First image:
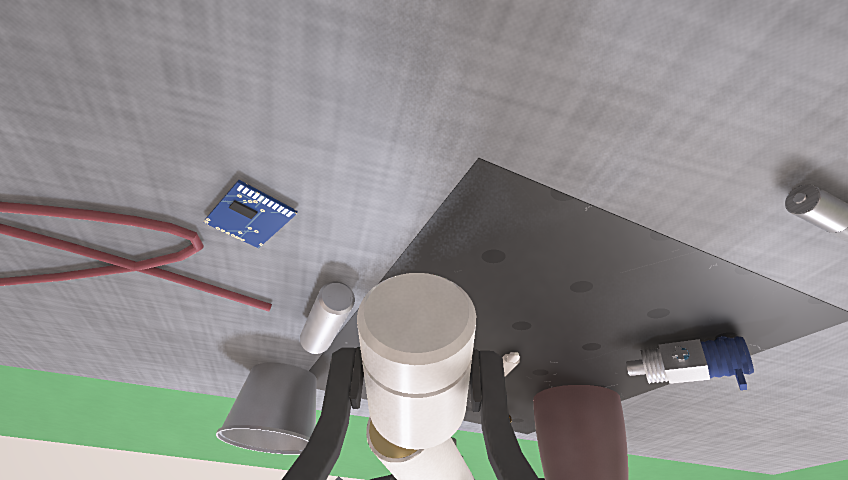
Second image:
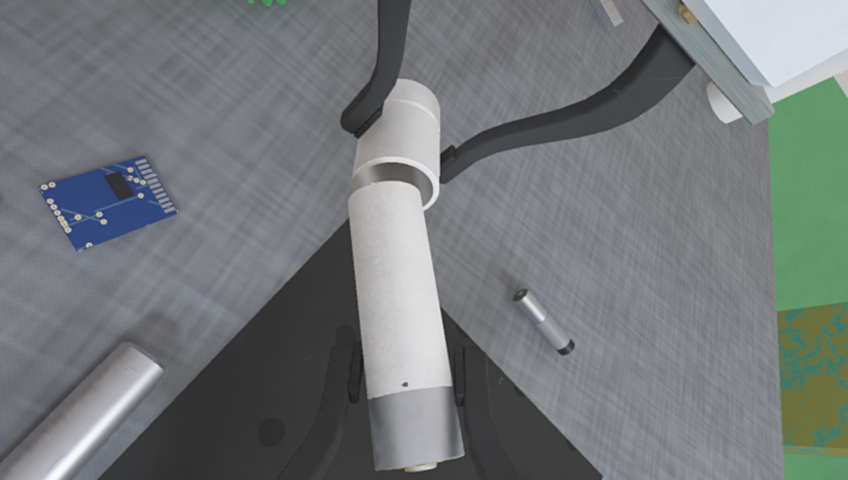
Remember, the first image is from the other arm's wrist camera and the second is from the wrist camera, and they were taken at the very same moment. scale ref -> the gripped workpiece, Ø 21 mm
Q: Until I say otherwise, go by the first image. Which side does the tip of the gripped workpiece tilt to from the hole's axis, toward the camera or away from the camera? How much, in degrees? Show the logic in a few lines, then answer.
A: Tip at x=400, y=424
30 mm back along its center line: x=428, y=463
If it were straight, that would be at x=402, y=470
The difference has a component of 4.0 px away from the camera
At about 3.1 px/mm, that's 4.0 / 3.1 = 1.3 mm
Its rear end leans asin(1.3 / 30) = 2° that way, so its tip points toward the camera
Final answer: 2° toward
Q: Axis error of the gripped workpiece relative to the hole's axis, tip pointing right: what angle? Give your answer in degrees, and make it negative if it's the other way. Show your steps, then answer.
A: Tip at x=400, y=424
30 mm back along its center line: x=428, y=463
If it were straight, that would be at x=402, y=470
The difference has a component of 25.9 px right
At about 3.06 px/mm, that's 25.9 / 3.06 = 8.5 mm
Its rear end leans asin(8.5 / 30) = 16° that way, so its tip points left
Final answer: -16
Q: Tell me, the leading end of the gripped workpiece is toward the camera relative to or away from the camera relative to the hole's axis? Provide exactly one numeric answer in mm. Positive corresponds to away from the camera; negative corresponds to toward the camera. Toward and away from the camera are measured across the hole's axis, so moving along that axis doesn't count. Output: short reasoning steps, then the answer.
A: The first image: tip at x=400, y=424, hole at x=417, y=402
The second image: tip at x=384, y=199, hole at x=395, y=189
Let g be the gap along the axis, d the offset away from the first image's camera, and s the offset to the right in the first image
s ≈ -5.0 mm
In the first image it looks 5.8 mm out along the axis: 0.51 g - 0.86 d - 0.03 s = 5.8
In the second image it looks 3.0 mm out along the axis: 0.74 g + 0.54 d + 0.4 s = 3.0
Solving: g = 8.1 mm, d = -1.8 mm
Final answer: -1.8
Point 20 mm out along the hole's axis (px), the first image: x=417, y=437
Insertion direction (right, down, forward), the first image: [0.00, -0.76, -0.65]
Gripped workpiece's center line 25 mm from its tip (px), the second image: x=395, y=280
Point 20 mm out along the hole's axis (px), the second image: x=390, y=242
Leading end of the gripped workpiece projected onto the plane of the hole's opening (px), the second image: x=386, y=178
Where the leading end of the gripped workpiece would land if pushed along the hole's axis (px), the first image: x=399, y=409
